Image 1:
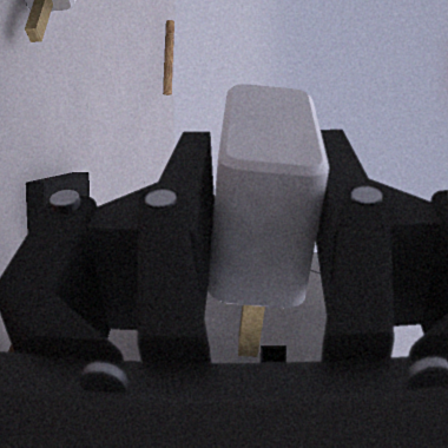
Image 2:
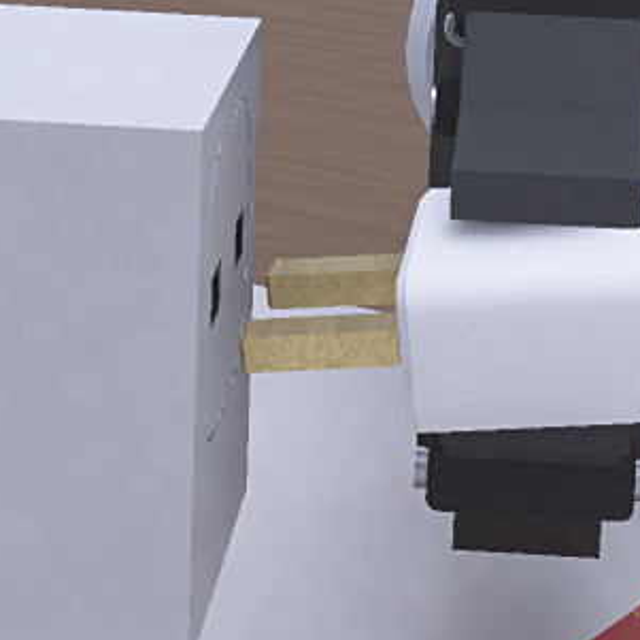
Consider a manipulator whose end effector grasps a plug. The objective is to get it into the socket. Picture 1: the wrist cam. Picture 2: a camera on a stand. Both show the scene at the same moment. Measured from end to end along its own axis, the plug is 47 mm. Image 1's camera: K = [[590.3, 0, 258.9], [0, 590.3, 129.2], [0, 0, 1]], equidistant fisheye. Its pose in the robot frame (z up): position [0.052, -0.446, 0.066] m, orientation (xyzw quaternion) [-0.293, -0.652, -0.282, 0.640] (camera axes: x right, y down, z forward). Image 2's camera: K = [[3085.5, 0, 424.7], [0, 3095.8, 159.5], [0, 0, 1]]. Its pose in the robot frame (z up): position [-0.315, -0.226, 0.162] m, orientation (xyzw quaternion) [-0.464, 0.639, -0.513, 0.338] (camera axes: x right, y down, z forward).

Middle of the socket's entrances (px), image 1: (273, 323)
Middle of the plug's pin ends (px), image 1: (248, 313)
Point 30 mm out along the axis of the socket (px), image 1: (272, 212)
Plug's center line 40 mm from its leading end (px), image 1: (268, 151)
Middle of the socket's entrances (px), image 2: (227, 265)
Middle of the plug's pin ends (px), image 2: (257, 314)
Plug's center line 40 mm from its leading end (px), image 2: (617, 296)
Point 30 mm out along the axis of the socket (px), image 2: (499, 281)
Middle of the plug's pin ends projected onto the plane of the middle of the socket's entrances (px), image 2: (226, 312)
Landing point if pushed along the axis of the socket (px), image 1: (248, 324)

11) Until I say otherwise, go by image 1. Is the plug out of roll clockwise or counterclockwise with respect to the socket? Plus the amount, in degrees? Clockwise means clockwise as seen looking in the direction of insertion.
Counterclockwise, 1 degree

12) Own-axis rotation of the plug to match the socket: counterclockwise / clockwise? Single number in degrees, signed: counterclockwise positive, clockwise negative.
-1

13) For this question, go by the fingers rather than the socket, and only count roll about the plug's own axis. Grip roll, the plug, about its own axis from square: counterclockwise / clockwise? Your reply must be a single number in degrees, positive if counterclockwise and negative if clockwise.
0

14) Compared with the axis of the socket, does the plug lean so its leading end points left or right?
Left

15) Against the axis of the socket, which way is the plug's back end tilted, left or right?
Right

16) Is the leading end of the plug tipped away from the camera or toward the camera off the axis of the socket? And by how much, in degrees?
Toward, 1 degree

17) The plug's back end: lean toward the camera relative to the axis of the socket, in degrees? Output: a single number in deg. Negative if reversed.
-1

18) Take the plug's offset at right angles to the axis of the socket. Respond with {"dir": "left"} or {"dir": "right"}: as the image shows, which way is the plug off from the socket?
{"dir": "left"}

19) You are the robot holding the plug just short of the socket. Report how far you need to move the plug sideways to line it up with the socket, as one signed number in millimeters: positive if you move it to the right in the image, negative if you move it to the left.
+6 mm
